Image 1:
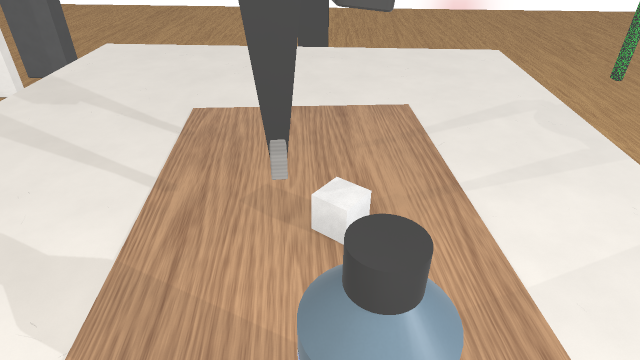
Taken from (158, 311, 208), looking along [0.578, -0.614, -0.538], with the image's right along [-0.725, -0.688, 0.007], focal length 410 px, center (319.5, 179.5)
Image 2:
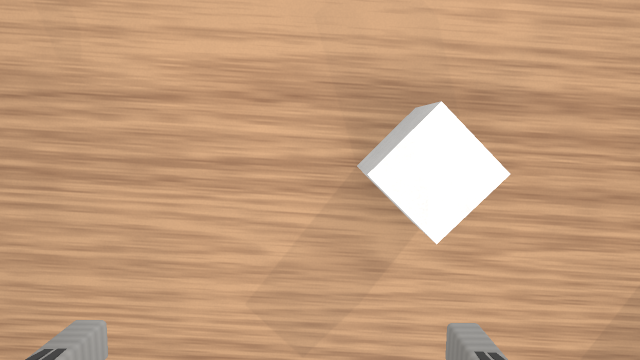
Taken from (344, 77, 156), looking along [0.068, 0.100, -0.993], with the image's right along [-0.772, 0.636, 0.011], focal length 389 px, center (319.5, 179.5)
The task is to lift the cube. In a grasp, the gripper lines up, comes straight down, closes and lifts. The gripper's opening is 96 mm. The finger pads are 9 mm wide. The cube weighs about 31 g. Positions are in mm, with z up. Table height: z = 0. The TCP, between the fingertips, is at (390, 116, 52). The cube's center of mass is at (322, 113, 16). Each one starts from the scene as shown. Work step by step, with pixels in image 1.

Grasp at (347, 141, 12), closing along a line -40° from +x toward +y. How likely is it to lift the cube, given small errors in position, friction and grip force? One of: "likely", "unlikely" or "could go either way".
Open fingertips: (289, 183) and (295, 259)
Their height above the table: 12 mm
Way in: clear.
Between the pads: nothing. They close 11 mm to the side of it.
Answer: unlikely

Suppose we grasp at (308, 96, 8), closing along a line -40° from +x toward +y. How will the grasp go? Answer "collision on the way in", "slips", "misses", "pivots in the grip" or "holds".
Open fingertips: (357, 183) and (382, 258)
Their height above the table: 8 mm
Way in: clear.
The fingers overlap it by 24 mm from their tips.
They meet a corner or a slope.
That's too steep for friction to hold.
Answer: slips

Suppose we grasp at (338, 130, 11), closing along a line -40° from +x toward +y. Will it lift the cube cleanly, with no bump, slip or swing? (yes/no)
Open fingertips: (305, 183) and (316, 259)
Their height above the table: 11 mm
Way in: clear.
The fingers overlap it by 22 mm from their tips.
They meet a corner or a slope.
That's too steep for friction to hold.
Answer: no

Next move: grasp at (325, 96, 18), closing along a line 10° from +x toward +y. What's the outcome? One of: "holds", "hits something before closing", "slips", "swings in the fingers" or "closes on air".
Open fingertips: (303, 180) and (407, 219)
Their height above the table: 18 mm
Way in: clear.
The fingers overlap it by 15 mm from their tips.
Width at the pads: 32 mm
Once gripped, the pads press on it head-on.
Weight: about 31 g
Center of mass: (340, 209), 16 mm horizontally from the middle of where it's gripped
The pads can hold that.
Answer: holds

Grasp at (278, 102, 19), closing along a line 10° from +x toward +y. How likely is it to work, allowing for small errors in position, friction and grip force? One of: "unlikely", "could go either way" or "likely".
Open fingertips: (339, 204) and (460, 251)
Their height above the table: 19 mm
Way in: a finger hits the cube at (342, 187).
Answer: unlikely

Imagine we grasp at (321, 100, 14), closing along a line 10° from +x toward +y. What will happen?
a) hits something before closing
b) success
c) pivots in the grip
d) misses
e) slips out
Open fingertips: (303, 187) and (408, 227)
Their height above the table: 14 mm
Way in: clear.
The fingers overlap it by 19 mm from their tips.
Width at the pads: 32 mm
Once gripped, the pads press on it head-on.
Weight: about 31 g
Center of mass: (340, 209), 14 mm horizontally from the middle of where it's gripped
The pads can hold that.
Answer: b

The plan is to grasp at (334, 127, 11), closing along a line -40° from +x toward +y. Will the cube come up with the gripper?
Open fingertips: (311, 183) and (323, 259)
Their height above the table: 11 mm
Way in: clear.
The fingers overlap it by 22 mm from their tips.
They meet a corner or a slope.
That's too steep for friction to hold.
Answer: No.
